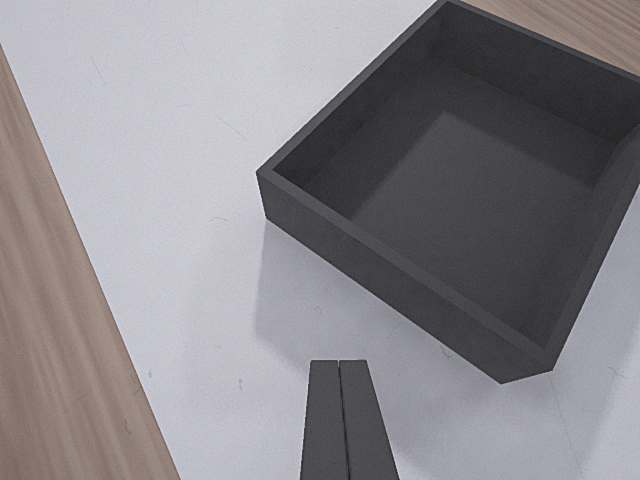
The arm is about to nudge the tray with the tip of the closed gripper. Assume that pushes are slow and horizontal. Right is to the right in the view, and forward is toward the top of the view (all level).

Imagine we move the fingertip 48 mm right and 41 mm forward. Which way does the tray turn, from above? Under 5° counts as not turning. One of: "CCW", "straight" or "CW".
CCW
